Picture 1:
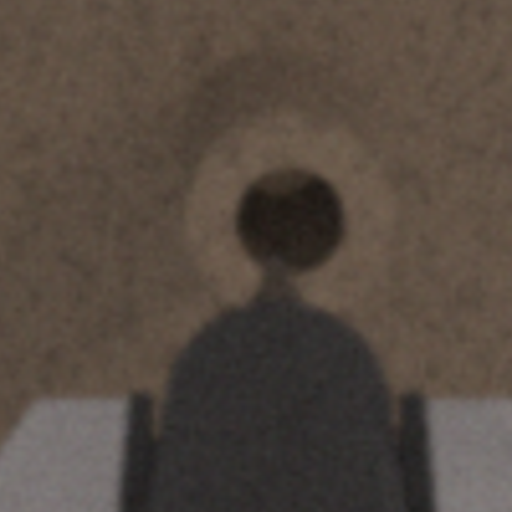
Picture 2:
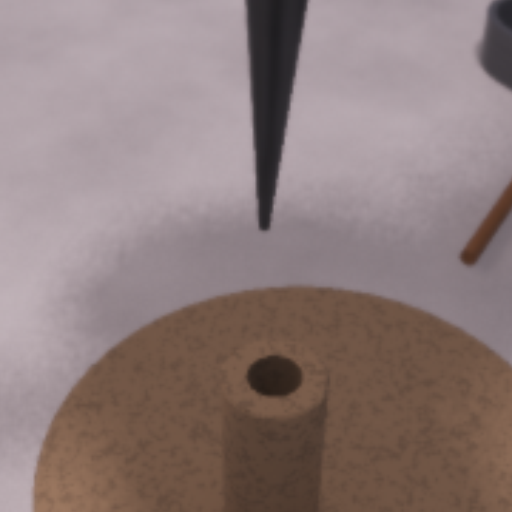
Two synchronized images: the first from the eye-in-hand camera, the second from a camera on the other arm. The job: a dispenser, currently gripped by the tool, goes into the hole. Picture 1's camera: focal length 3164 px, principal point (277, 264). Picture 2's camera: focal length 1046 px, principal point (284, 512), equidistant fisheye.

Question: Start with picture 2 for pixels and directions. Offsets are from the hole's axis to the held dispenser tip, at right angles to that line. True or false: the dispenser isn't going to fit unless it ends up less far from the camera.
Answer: False
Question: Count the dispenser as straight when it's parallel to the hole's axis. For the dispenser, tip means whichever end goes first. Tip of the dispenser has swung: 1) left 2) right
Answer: 1
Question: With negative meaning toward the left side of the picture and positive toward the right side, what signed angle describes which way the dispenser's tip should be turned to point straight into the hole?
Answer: +2°
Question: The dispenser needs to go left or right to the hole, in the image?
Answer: Right
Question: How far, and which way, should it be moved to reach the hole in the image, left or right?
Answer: 2 mm right
